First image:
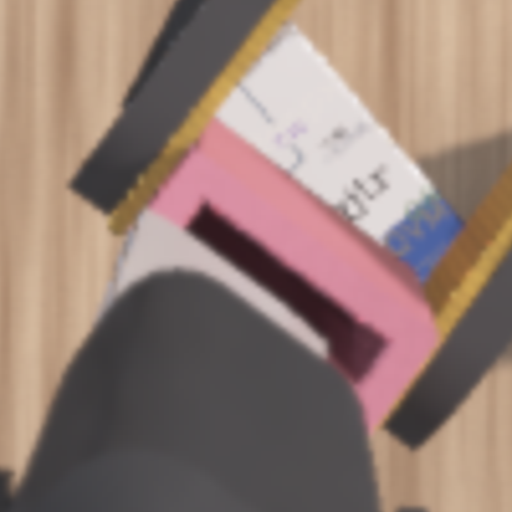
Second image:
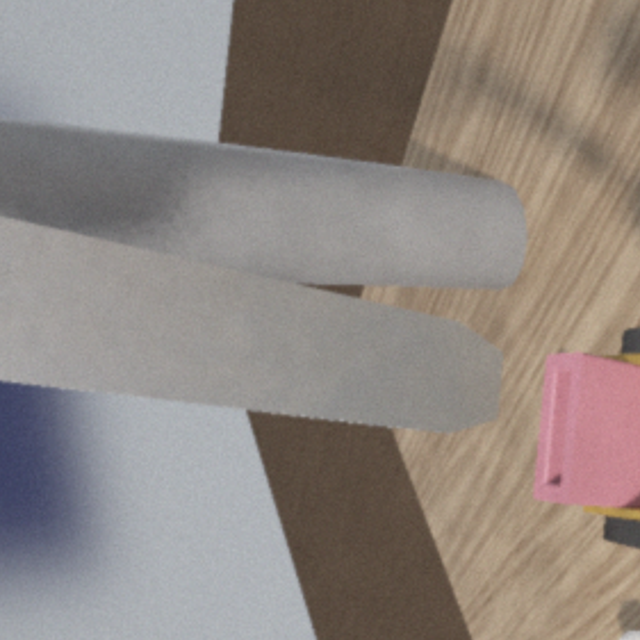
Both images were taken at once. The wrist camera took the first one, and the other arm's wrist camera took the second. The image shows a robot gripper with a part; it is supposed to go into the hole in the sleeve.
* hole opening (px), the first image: x=280, y=294
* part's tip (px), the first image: x=227, y=272
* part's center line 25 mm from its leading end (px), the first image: x=223, y=318
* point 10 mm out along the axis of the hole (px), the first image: x=280, y=311
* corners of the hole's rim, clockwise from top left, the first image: x=203, y=202, x=388, y=344, x=357, y=387, x=171, y=244
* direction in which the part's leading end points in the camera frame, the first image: [-0.04, 0.10, 0.99]
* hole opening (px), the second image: x=557, y=427
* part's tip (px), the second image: x=498, y=386
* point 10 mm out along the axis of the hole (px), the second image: x=505, y=420
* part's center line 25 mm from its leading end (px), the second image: x=335, y=357
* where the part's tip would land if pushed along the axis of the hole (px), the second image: x=560, y=396
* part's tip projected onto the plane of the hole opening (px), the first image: x=229, y=253

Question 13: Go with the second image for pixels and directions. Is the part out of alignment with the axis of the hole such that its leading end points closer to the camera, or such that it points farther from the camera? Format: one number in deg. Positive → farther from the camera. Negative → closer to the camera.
0

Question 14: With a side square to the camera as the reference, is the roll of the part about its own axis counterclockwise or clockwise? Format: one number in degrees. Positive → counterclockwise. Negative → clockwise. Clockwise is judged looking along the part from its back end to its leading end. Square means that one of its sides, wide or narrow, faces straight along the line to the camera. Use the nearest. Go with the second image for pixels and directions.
+6

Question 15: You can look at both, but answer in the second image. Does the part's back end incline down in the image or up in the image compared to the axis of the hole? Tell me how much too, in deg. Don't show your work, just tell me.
0 degrees

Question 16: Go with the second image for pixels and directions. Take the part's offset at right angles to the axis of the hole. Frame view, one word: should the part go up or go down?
down

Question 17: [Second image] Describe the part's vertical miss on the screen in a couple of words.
Too far up

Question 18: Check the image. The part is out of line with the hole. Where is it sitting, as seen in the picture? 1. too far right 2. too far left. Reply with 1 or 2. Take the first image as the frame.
2

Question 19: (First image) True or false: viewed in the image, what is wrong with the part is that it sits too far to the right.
False
